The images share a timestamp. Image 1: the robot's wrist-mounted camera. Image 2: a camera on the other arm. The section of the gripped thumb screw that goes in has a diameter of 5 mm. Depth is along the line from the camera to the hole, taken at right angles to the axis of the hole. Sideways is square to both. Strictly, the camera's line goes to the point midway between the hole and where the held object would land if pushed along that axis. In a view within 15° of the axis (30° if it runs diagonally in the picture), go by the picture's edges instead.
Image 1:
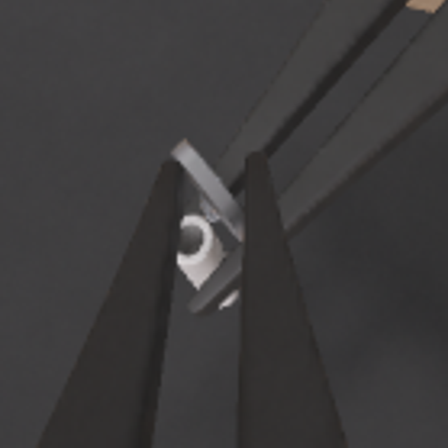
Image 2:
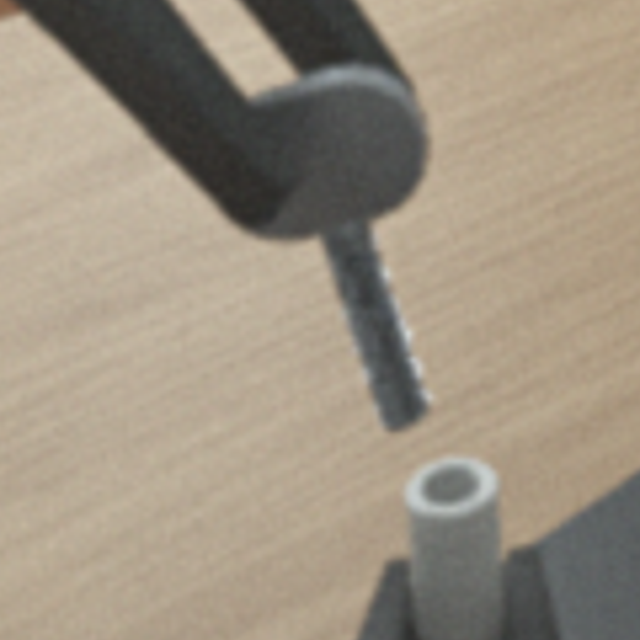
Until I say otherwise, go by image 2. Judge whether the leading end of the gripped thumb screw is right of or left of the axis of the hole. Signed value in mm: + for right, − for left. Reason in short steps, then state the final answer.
Tip at (406, 416), hole at (451, 484)
Gap along the axis ≈ 12.3 mm
Pushed straight in, it lands at (414, 531)
Its miss has a component of 39.9 px left
Scale that way ≈ 10.36 px/mm
Offset = 39.9 / 10.36 = 3.9 mm
Final answer: -3.9

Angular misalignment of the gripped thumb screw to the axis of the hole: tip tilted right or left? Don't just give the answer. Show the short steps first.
Tip at (406, 416)
30 mm back along its center line: (311, 131)
If it were straight, that would be at (384, 118)
The difference has a component of 73.6 px left
At about 11.21 px/mm, that's 73.6 / 11.21 = 6.6 mm
Its tail end leans asin(6.6 / 30) = 13° that way, so its tip points right
Final answer: right

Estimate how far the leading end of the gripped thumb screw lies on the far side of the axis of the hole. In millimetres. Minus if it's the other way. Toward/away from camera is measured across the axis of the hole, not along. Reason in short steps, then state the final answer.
Image 2: tip at (406, 416), hole at (451, 484)
Image 1: tip at (215, 208), hole at (190, 238)
Let g be the gap along the axis, d the offset away from image 2's camera, and s the offset to the right in image 2
s ≈ -3.8 mm
In image 2 it looks 6.5 mm out along the axis: 0.82 g + 0.57 d + 0.01 s = 6.5
In image 1 it looks 6.9 mm across the axis (right is positive): -0.98 d - 0.18 s = 6.9
Solving: g = 12.4 mm, d = -6.3 mm
Final answer: -6.3
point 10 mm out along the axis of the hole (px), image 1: (181, 226)
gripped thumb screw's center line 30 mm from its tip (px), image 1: (213, 189)
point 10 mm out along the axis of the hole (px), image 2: (445, 394)
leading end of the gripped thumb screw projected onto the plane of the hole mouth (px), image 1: (224, 224)

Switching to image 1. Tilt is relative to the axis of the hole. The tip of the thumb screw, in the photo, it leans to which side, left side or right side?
left

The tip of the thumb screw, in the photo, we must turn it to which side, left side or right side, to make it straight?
right
